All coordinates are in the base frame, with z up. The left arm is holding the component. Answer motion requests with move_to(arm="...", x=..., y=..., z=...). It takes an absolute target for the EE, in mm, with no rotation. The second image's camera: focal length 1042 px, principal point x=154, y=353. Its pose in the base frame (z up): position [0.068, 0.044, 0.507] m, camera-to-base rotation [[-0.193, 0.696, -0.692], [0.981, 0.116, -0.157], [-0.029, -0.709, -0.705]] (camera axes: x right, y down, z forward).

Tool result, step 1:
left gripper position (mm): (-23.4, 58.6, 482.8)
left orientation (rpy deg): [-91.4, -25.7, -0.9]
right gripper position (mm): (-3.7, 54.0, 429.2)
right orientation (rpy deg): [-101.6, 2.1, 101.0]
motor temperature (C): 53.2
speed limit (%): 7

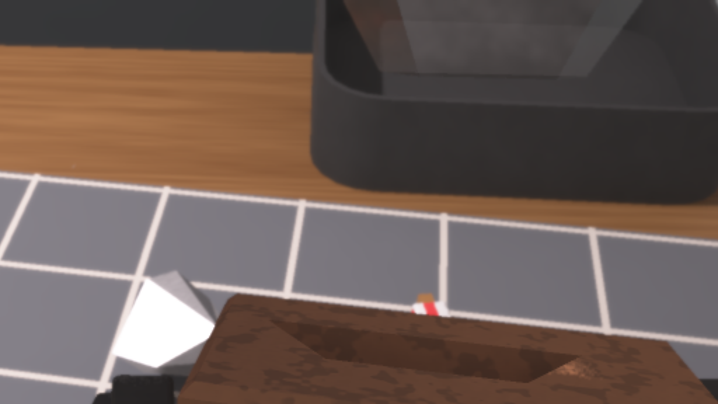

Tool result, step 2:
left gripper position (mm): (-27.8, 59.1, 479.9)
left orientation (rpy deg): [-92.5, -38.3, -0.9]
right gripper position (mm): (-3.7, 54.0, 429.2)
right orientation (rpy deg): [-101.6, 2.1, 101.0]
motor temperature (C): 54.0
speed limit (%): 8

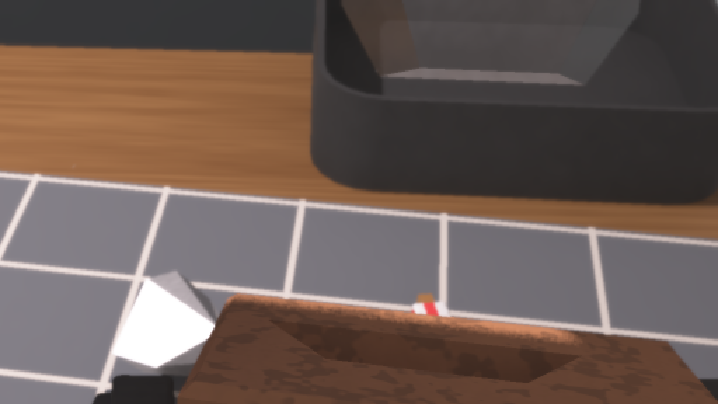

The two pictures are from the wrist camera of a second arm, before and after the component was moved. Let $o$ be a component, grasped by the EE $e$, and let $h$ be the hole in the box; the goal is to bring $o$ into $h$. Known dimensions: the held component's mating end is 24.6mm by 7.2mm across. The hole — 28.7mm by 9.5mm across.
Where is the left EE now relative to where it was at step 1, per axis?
(-4.4, 0.5, -2.9)

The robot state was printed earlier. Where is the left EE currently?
(-27.8, 59.1, 479.9)

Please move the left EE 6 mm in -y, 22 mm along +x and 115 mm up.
move_to(arm="left", x=-5.8, y=53.1, z=594.9)

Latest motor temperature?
54.0 C
